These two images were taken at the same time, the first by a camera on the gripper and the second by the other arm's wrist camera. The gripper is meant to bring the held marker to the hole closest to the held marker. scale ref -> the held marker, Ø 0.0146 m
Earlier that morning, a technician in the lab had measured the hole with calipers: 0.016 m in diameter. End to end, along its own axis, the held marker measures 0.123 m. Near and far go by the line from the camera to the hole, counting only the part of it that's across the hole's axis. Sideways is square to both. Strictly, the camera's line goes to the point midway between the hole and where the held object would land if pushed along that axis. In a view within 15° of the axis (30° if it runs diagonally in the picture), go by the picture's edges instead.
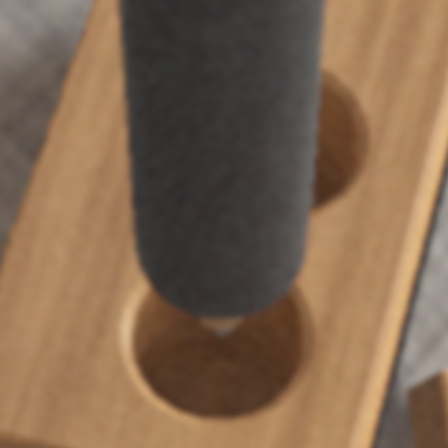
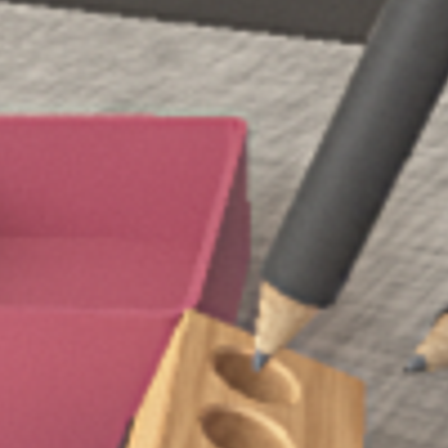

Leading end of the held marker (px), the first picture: [220, 328]
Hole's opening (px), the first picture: [217, 334]
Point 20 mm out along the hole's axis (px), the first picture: [217, 240]
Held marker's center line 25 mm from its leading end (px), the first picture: [221, 206]
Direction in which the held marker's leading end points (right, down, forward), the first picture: [0.00, 0.51, 0.86]
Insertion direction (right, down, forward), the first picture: [0.00, 0.51, 0.86]
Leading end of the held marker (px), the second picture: [256, 368]
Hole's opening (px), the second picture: [254, 374]
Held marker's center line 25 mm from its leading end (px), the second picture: [312, 254]
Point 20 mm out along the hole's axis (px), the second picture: [299, 284]
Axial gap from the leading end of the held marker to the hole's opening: 1.3 mm
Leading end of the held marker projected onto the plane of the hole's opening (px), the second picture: [253, 374]
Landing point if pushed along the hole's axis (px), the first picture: [220, 333]
